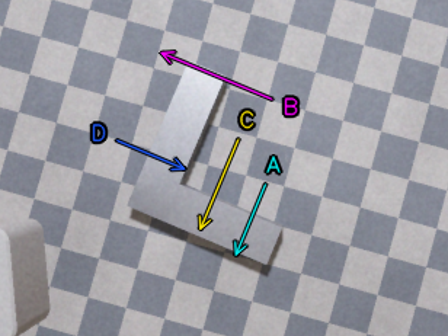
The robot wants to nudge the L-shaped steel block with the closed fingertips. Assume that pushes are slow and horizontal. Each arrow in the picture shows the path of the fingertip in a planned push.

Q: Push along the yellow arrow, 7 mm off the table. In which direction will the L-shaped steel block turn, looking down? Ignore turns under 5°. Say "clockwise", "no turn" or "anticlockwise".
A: clockwise

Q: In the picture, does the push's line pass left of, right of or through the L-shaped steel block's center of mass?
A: Right of it

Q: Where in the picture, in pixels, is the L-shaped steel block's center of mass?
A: [197, 175]

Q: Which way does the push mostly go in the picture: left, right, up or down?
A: down
